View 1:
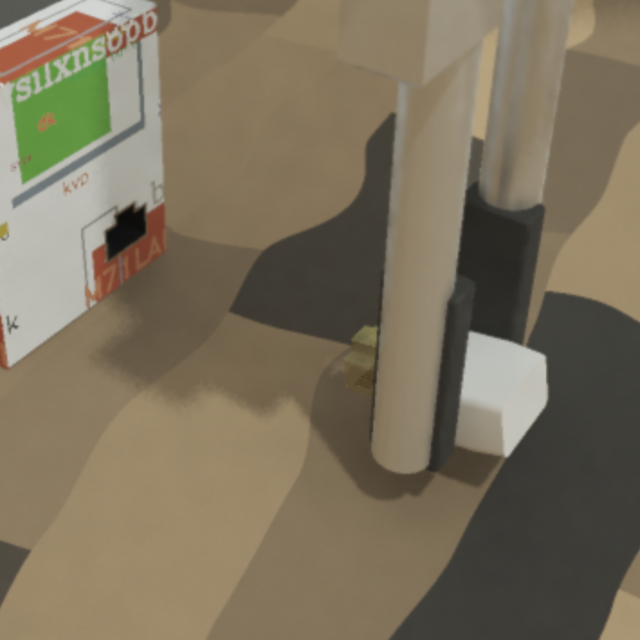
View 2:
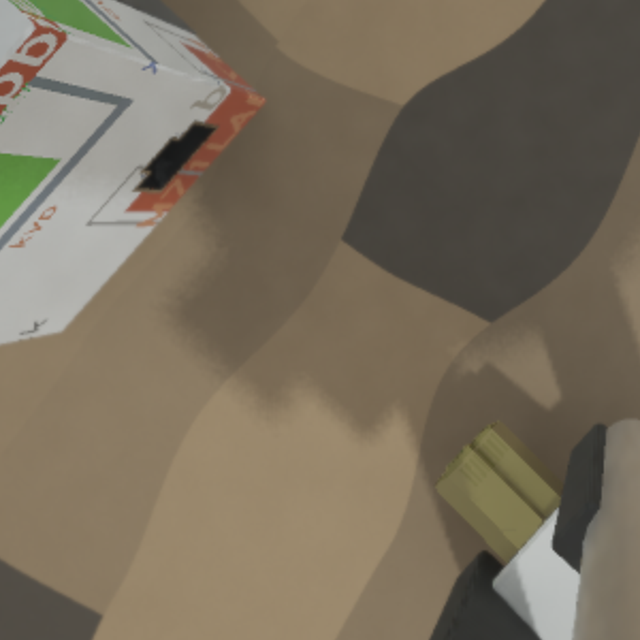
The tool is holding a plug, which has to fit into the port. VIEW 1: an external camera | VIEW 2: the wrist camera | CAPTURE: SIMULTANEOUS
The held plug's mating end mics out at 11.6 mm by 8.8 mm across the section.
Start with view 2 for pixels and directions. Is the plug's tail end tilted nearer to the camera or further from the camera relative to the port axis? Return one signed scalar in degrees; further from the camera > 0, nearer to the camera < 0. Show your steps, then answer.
If it were straight, the plug would be seen about 93° from end-on
It's seen about 83° from end-on
Its tail end leans 93 - 83 = 10° nearer to the camera, so its tip points further from the camera
=> -10
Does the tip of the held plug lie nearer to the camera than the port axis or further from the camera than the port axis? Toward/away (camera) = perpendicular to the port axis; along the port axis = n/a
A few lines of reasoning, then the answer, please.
View 2: tip at [466, 452], port at [176, 157]
View 1: tip at [360, 357], port at [126, 232]
Let g be the gap along the axis, d the offset away from view 2's camera, and s the offset downward in view 2
s ≈ 2.9 mm
In view 2 it looks 56.9 mm out along the axis: 0.93 g + 0.36 d = 56.9
In view 1 it looks 2.9 mm across the axis (down is positive): 0.88 d + 0.47 s = 2.9
Solving: g = 60.5 mm, d = 1.7 mm
=> further
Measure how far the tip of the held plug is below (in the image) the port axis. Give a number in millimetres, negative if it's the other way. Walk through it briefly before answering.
Tip at [466, 452], port at [176, 157]
Gap along the axis ≈ 60.2 mm
Pushed straight in, it lands at [164, 174]
Its miss has a component of 20.7 px toward the bottom of the picture
Scale that way ≈ 7.08 px/mm
Offset = 20.7 / 7.08 = 2.9 mm
=> 2.9
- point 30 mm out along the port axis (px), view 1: [239, 284]
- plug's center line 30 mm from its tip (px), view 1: [511, 401]
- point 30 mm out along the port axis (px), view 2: [326, 295]
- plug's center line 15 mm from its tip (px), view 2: [541, 528]
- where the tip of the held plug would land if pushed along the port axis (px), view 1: [116, 243]
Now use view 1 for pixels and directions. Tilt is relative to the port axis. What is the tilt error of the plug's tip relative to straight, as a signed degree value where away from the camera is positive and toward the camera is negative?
+7°
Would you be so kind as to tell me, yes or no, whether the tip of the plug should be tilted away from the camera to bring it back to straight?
No
